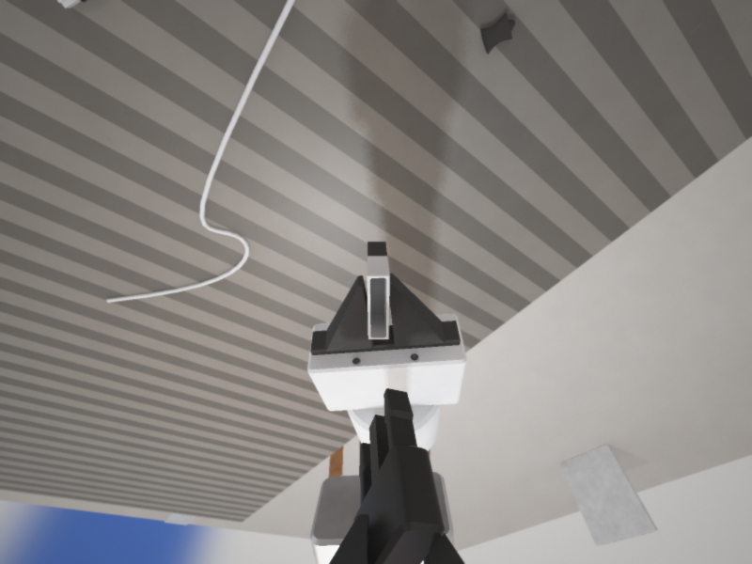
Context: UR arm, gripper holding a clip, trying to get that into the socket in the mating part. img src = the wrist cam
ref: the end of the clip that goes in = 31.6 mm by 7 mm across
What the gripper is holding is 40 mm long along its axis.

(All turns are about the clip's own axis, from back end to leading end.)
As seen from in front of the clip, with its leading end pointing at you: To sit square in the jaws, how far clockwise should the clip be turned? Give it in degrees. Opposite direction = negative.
18.3
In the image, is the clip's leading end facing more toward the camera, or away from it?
Away
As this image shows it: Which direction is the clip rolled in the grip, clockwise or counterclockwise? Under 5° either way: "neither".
Clockwise
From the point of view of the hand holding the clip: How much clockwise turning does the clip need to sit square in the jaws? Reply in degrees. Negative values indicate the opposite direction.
-18.3
